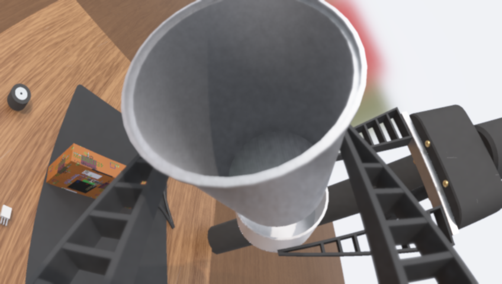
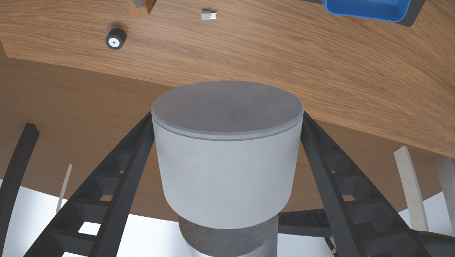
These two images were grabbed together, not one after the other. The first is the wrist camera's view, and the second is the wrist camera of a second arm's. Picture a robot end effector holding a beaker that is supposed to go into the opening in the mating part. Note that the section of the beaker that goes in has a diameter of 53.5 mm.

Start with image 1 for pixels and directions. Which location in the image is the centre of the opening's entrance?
(281, 192)

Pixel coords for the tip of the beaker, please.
(276, 176)

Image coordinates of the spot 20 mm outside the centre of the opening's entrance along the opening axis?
(284, 178)

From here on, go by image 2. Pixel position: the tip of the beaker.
(227, 212)

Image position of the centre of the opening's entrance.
(227, 182)

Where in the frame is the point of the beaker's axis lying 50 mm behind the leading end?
(235, 251)

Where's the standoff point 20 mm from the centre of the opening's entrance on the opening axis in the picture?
(227, 212)

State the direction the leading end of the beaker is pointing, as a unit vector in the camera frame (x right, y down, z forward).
[-0.11, -0.79, -0.60]

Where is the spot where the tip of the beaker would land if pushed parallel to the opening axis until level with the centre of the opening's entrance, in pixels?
(227, 176)

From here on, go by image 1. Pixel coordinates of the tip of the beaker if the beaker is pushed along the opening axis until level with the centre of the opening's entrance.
(273, 193)

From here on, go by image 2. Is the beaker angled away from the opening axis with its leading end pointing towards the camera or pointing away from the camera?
Towards

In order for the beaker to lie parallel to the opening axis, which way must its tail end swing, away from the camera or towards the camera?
Towards

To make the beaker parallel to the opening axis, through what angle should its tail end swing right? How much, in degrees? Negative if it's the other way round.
-7

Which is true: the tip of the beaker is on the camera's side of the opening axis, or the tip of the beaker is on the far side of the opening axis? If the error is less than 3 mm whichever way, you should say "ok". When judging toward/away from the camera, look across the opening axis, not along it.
Far side

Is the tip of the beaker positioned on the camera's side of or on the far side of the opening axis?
Far side

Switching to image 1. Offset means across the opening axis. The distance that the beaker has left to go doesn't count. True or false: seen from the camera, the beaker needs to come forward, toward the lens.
False

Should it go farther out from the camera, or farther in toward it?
Farther out from the camera, 1.4 mm.
